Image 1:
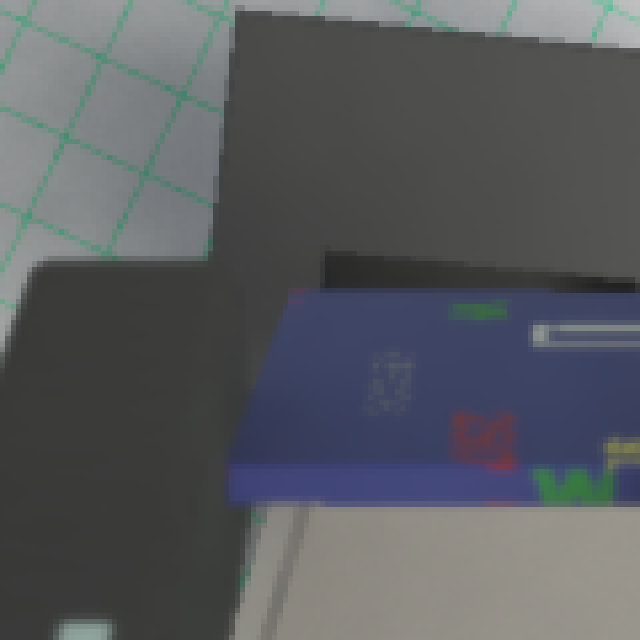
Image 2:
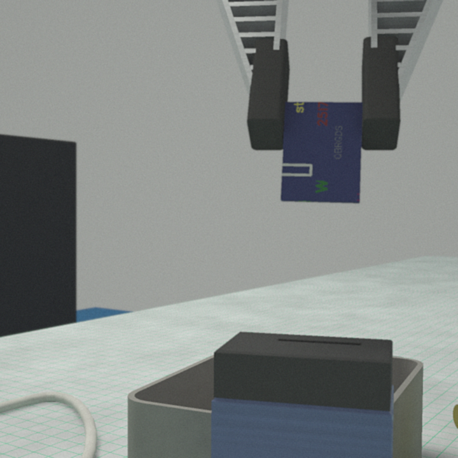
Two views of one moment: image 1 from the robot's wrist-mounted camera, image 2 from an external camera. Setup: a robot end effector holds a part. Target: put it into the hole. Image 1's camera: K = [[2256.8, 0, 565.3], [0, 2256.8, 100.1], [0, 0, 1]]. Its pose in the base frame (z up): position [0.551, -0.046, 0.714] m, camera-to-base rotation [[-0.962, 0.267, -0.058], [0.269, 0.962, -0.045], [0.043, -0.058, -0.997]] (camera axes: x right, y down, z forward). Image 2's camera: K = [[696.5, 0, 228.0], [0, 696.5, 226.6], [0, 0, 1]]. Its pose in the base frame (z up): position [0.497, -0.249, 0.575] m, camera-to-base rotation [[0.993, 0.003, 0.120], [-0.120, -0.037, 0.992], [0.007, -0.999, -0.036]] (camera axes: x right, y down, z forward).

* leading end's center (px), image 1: [487, 307]
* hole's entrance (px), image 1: [479, 288]
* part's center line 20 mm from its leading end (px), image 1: [482, 408]
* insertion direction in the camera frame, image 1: [-0.04, 0.06, 1.00]
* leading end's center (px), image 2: [319, 201]
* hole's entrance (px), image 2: [318, 341]
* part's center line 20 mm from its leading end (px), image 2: [322, 139]
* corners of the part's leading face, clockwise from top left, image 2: [280, 199], [359, 202], [359, 203], [280, 201]
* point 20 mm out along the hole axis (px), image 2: [319, 276]
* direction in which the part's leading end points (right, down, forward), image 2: [-0.06, 0.98, -0.19]
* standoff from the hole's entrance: 43.0 mm
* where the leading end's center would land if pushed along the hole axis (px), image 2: [318, 341]
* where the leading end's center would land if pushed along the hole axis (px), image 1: [482, 289]
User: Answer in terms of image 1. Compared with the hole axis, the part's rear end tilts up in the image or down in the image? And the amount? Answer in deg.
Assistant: 14° down
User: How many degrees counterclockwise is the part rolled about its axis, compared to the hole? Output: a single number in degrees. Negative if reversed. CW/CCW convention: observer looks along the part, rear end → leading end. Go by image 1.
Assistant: 5
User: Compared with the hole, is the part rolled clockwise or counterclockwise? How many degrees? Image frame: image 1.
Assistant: 5° counterclockwise
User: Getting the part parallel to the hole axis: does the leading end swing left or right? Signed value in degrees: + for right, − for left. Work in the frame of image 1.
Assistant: -1
